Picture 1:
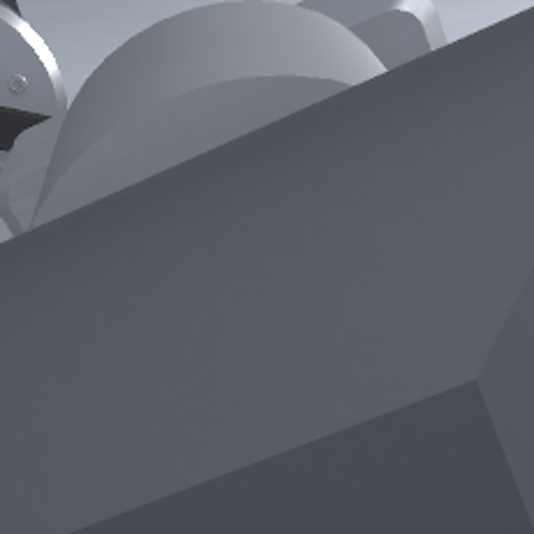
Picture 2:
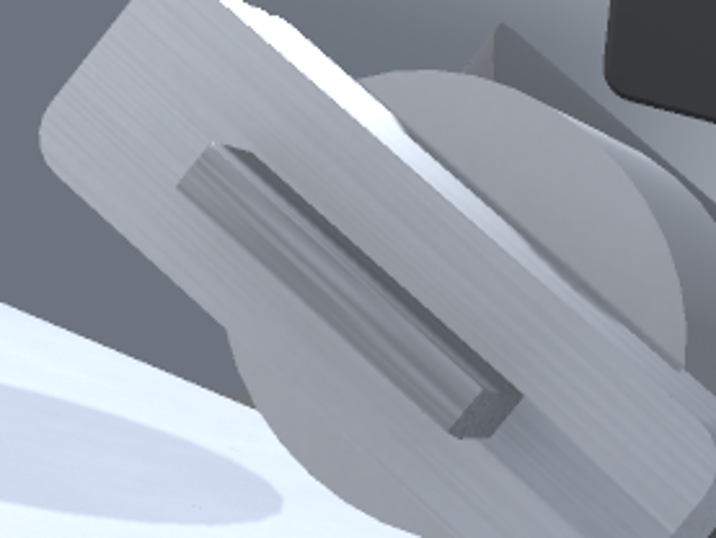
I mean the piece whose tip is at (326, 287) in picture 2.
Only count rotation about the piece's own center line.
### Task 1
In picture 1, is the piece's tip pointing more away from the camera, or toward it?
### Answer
Away
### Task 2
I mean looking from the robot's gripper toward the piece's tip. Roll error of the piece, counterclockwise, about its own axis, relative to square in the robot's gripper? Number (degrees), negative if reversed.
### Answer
24
